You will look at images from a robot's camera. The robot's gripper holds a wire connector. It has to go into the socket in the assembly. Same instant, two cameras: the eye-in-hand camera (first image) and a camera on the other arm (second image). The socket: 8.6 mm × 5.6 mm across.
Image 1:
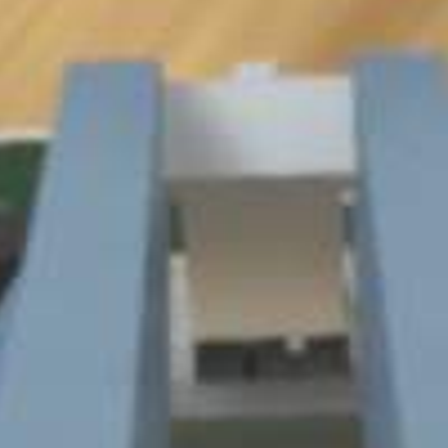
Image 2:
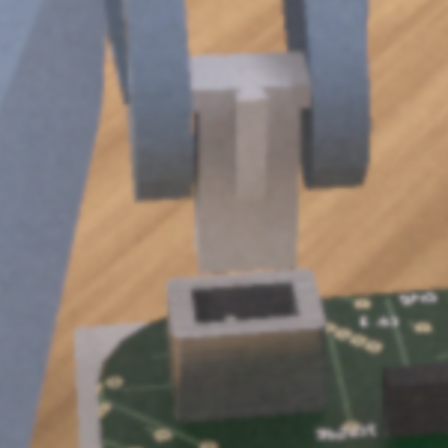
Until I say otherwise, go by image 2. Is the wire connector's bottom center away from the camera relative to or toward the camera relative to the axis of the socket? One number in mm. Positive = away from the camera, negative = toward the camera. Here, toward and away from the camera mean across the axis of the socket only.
-0.1

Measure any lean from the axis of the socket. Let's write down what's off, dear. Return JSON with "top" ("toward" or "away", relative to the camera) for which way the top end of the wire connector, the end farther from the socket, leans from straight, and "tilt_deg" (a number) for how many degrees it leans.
{"top": "toward", "tilt_deg": 3}

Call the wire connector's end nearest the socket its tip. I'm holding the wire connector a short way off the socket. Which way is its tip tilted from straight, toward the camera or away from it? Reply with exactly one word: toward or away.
away
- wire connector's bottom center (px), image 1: (269, 297)
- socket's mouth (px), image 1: (272, 333)
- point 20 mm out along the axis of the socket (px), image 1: (268, 163)
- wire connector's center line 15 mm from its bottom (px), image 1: (260, 151)
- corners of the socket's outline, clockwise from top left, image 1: (191, 288), (349, 284), (353, 378), (193, 383)
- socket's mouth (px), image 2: (244, 302)
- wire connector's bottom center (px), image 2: (245, 256)
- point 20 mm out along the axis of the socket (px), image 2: (240, 84)
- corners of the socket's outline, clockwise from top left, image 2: (190, 289), (292, 281), (300, 316), (195, 324)
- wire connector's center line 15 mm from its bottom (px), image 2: (246, 97)
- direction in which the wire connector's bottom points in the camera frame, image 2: [-0.04, 0.91, 0.42]
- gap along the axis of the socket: 4.4 mm
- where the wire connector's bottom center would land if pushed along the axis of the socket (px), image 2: (246, 302)
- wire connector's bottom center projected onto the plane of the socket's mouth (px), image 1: (270, 332)

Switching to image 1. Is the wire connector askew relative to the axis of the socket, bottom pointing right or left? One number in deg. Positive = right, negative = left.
1
